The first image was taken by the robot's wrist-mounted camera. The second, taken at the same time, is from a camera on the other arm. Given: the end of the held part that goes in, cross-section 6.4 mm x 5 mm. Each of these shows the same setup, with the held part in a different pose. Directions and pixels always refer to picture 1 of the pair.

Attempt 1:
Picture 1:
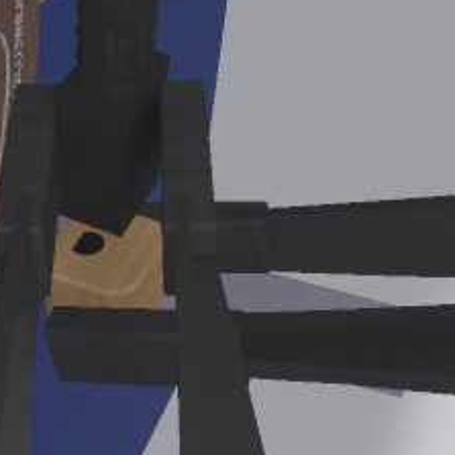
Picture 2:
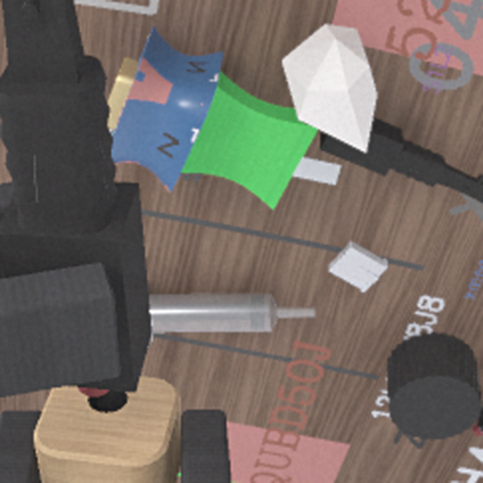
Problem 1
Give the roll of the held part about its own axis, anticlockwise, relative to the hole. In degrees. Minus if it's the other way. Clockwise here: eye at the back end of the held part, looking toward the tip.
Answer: 1

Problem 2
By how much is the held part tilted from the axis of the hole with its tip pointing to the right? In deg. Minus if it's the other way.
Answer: -5

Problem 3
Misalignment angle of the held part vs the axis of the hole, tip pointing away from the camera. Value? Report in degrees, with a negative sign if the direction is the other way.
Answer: 3

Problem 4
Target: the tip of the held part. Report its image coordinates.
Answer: [107, 220]

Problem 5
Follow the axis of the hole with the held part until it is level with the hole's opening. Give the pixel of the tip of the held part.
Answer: [110, 251]

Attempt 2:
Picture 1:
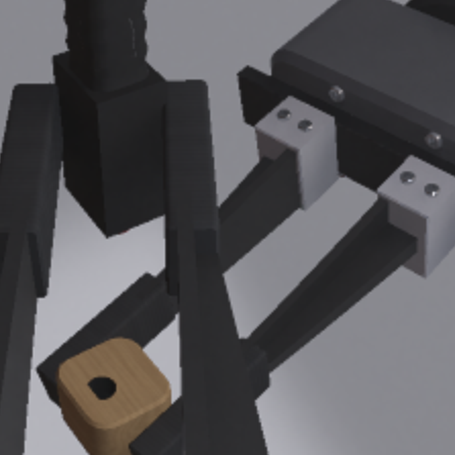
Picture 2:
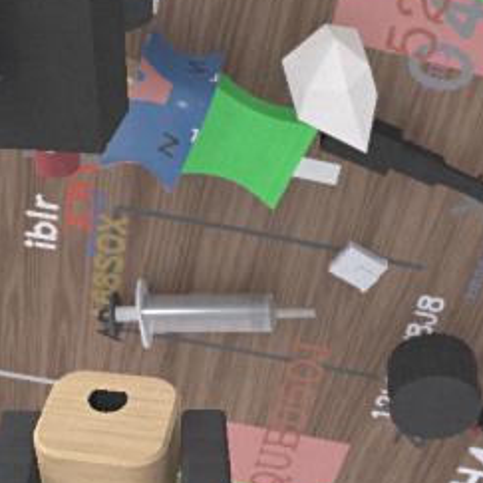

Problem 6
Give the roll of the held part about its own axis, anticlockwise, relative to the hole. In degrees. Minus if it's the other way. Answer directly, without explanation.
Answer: -2

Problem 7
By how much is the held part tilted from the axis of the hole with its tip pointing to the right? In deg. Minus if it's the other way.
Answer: 0

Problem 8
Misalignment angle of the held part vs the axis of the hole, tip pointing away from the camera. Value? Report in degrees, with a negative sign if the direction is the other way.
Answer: 0

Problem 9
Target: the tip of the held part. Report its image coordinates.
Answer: [117, 224]

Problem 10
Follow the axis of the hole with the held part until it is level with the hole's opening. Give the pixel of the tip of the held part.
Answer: [128, 382]

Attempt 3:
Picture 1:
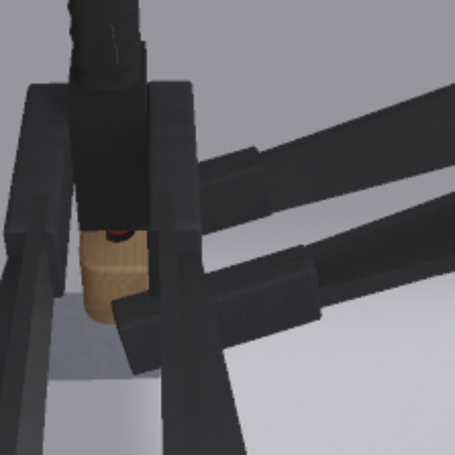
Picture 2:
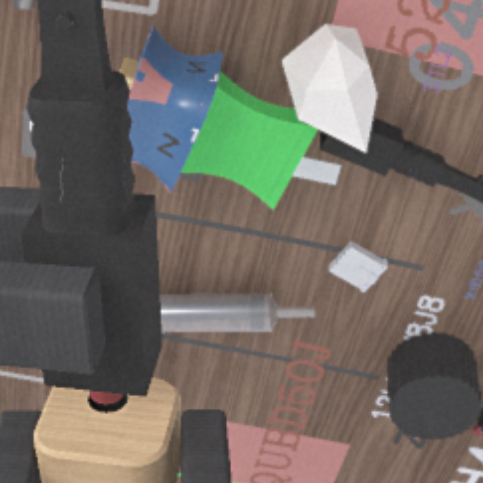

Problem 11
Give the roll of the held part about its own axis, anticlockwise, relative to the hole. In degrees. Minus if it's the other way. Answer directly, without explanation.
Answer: 0

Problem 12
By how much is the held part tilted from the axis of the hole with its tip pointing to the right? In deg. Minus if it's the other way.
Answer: 0

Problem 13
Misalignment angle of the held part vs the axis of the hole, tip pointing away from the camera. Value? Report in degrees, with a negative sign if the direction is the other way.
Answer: 0

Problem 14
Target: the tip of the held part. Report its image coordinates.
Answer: [117, 224]

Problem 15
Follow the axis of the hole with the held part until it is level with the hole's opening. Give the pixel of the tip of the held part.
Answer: [117, 230]

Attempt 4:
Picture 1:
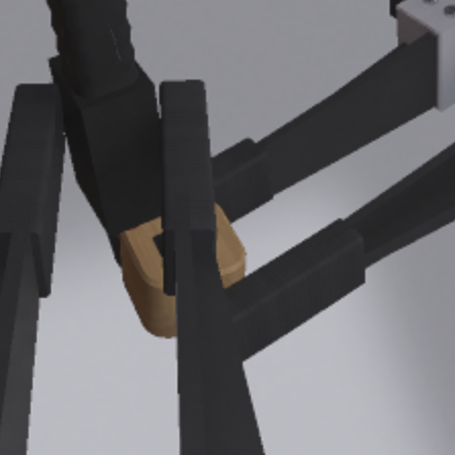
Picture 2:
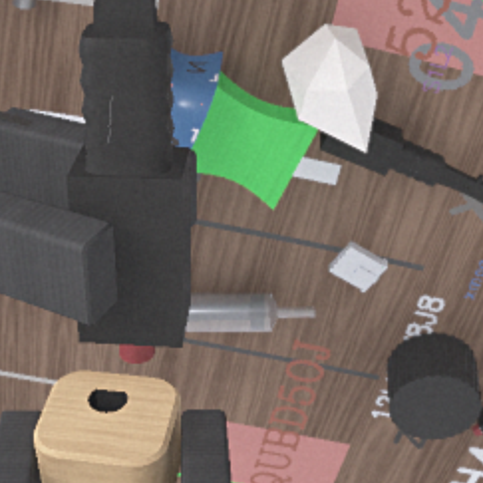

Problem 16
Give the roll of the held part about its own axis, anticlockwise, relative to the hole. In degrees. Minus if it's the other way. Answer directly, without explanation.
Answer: 5

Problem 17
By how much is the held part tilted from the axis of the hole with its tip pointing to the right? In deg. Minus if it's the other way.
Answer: 6

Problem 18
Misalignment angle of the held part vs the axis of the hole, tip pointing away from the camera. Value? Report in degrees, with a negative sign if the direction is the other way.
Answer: 2

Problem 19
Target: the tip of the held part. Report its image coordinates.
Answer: [128, 219]

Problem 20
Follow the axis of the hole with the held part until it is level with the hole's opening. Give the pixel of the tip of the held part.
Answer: [129, 239]

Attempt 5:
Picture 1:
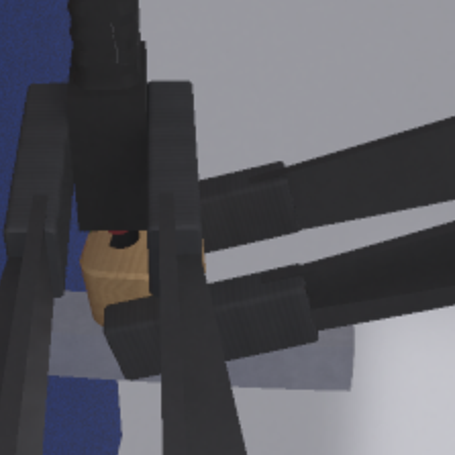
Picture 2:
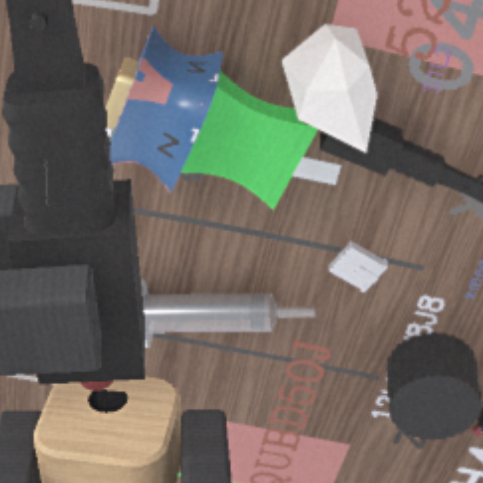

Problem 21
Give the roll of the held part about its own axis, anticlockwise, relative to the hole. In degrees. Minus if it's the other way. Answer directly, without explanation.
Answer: 12

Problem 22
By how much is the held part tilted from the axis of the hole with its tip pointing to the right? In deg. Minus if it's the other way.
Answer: -5

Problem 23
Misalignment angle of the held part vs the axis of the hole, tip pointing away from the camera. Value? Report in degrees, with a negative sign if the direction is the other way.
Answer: 2

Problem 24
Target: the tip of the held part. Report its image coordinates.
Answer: [117, 224]

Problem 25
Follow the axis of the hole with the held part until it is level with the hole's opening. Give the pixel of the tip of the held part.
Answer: [120, 242]
